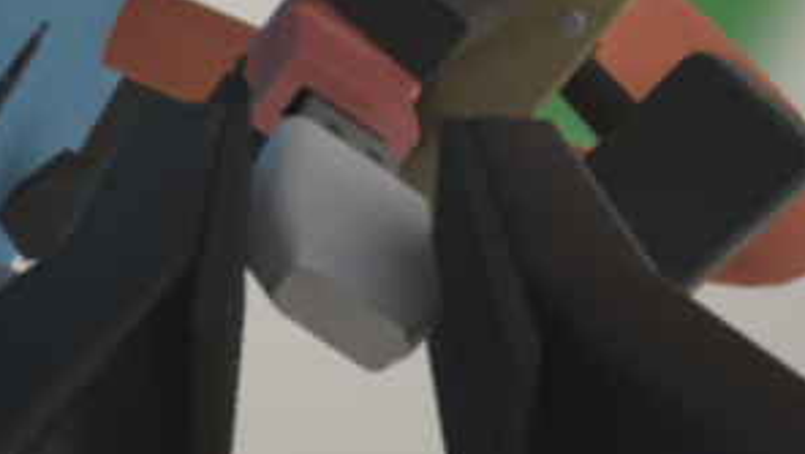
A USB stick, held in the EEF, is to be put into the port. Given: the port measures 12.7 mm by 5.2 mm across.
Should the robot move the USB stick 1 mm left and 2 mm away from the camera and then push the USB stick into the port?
Not yet. Tilt the USB stick's rear end 4 deg away from the camera, pivoting on its leading end. Then make that move, and push it straight in.
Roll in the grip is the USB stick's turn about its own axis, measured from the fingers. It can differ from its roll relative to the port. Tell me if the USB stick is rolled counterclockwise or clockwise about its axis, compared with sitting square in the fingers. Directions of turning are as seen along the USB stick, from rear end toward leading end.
Clockwise
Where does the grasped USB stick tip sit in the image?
(343, 137)
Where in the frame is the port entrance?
(332, 127)
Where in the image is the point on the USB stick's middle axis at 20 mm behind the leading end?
(341, 220)
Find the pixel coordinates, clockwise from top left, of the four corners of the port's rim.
(303, 83), (386, 140), (361, 170), (278, 115)
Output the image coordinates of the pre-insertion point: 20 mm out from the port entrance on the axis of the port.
(334, 215)
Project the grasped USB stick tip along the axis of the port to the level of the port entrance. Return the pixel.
(342, 114)
